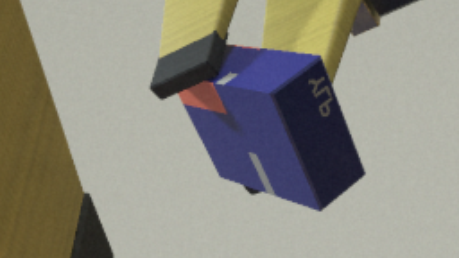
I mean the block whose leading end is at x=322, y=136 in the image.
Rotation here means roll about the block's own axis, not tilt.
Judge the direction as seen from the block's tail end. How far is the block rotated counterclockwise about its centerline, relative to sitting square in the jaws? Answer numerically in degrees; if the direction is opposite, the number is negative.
17
